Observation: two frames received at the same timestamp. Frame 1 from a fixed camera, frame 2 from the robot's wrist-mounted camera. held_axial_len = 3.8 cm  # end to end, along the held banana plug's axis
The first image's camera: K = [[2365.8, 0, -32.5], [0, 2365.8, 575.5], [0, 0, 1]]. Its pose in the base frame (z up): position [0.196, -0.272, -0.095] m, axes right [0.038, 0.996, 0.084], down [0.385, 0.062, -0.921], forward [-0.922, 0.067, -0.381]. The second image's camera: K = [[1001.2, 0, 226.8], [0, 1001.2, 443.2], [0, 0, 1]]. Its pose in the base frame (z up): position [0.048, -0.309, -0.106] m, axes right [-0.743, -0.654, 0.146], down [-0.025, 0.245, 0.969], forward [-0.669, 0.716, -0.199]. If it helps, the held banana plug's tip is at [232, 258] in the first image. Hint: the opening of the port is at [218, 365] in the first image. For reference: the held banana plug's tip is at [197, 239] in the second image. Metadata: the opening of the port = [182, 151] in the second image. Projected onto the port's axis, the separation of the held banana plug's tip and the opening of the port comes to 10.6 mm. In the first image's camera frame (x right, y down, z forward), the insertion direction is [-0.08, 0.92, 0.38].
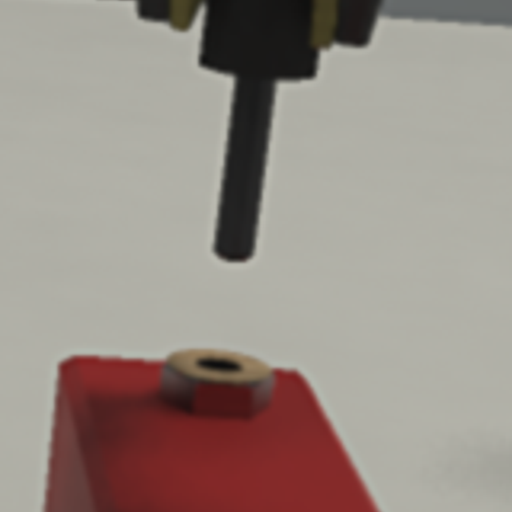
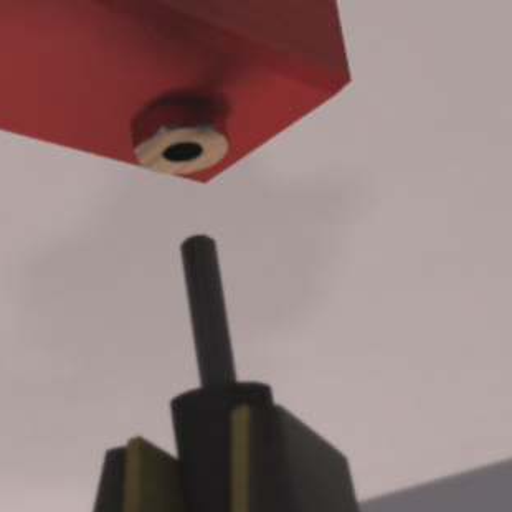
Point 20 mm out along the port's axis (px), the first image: [245, 161]
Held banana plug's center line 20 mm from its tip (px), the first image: [260, 47]
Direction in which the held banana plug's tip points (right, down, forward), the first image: [-0.08, 0.92, 0.38]
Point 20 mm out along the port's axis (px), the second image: [208, 320]
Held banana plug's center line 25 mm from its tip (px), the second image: [230, 460]
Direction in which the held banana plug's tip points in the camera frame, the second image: [-0.15, -0.97, 0.20]
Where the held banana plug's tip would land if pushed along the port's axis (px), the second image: [183, 152]
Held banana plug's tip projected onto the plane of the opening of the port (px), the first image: [218, 364]
